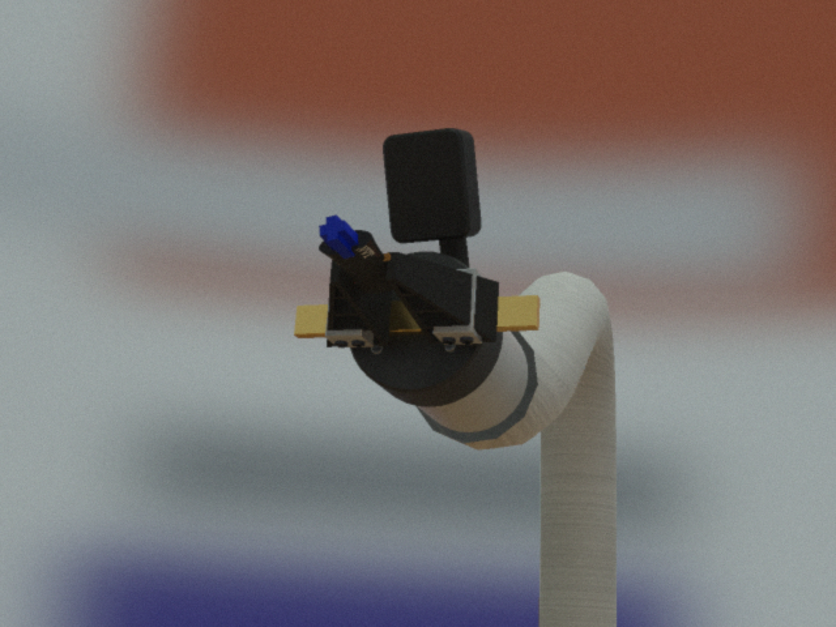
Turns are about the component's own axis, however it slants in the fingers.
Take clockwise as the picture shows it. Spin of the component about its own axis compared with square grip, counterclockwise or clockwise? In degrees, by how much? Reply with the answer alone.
counterclockwise, 10 degrees
